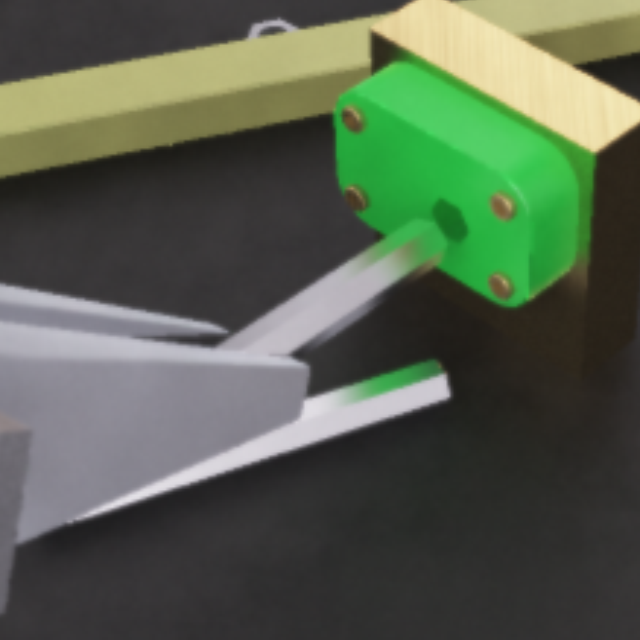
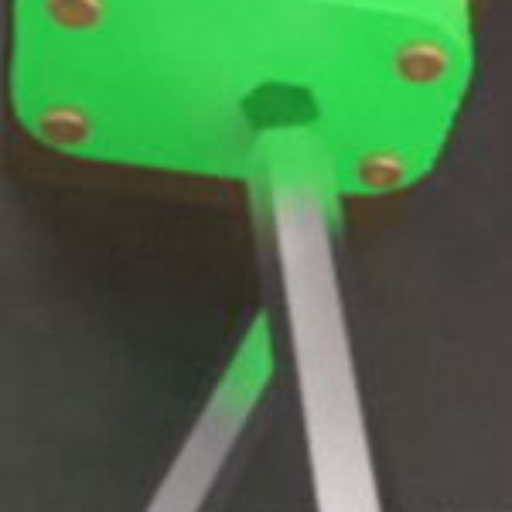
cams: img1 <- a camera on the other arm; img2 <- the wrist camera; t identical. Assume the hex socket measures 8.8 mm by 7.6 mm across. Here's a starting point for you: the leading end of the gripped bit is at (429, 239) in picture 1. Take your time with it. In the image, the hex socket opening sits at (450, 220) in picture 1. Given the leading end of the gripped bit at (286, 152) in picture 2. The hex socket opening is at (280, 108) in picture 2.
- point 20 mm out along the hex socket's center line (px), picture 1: (363, 280)
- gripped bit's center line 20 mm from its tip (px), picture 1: (353, 289)
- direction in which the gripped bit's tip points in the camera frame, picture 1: [0.53, -0.42, 0.73]
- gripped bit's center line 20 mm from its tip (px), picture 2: (311, 302)
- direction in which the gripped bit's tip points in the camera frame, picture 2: [-0.17, -0.66, 0.73]
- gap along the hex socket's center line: 5.6 mm
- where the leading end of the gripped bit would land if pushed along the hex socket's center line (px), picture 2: (288, 110)
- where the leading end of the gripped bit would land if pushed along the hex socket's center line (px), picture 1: (453, 222)
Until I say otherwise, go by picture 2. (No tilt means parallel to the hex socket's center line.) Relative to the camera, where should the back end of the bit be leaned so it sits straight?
Away from the camera
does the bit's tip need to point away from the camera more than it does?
no
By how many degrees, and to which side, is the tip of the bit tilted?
8° to the left
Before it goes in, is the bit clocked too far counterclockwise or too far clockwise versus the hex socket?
counterclockwise
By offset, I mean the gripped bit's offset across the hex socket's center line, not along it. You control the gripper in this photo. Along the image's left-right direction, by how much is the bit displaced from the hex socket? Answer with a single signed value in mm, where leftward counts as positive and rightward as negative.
-0.8 mm
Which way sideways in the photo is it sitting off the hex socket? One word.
right
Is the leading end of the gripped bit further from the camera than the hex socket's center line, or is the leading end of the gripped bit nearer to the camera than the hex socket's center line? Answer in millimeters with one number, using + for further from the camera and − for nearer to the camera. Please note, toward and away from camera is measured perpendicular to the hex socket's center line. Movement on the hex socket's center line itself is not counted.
0.1
